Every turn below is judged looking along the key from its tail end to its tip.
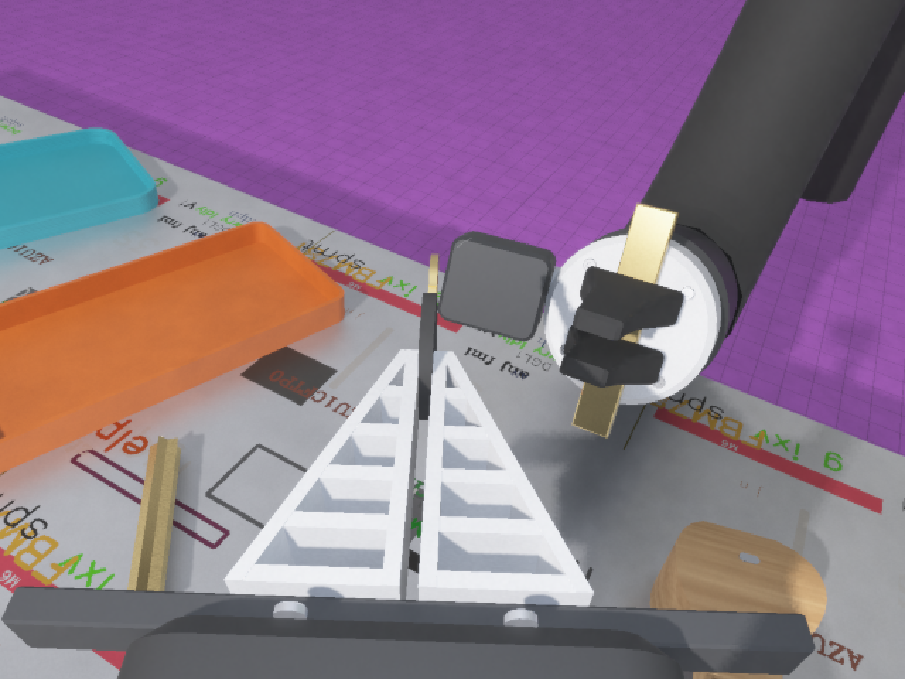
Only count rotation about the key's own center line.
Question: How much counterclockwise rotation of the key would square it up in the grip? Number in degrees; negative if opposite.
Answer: 0.0
